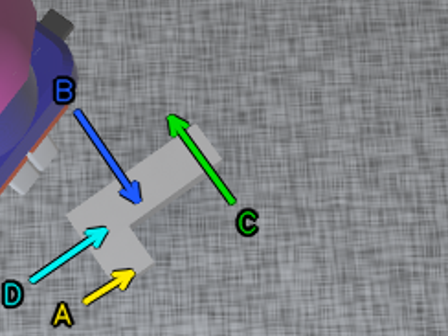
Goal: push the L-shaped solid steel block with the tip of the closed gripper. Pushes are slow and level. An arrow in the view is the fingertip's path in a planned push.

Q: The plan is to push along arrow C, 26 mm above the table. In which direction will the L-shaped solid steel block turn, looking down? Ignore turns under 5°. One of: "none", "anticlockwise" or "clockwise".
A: anticlockwise
